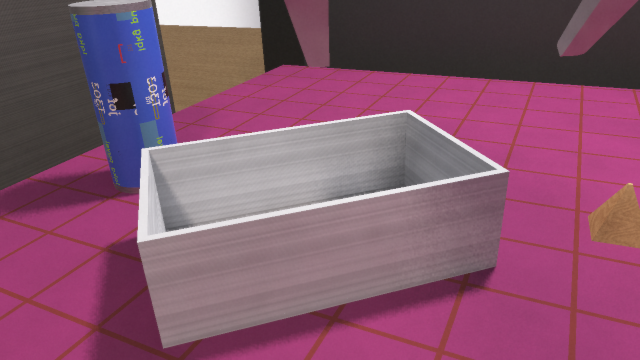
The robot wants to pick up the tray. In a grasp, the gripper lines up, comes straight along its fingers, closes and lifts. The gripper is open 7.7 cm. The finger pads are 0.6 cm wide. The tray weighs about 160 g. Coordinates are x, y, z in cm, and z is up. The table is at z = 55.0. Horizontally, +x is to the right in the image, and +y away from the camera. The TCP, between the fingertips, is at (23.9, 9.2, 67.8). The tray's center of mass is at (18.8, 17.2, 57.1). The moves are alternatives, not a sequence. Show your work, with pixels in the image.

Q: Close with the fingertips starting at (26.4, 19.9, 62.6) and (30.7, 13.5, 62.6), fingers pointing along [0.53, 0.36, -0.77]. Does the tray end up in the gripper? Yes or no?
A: Open fingertips: (438, 106) and (562, 144)
Their height above the table: 7.6 cm
Way in: clear.
Between the pads: nothing. They close 2.7 cm to the side of it.
Answer: No

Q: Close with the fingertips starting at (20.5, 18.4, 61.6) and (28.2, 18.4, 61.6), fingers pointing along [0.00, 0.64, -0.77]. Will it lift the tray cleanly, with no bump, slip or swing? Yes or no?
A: Open fingertips: (337, 136) and (474, 130)
Their height above the table: 6.6 cm
Way in: clear.
Between the pads: nothing. They close 0.8 cm short of it.
Answer: No
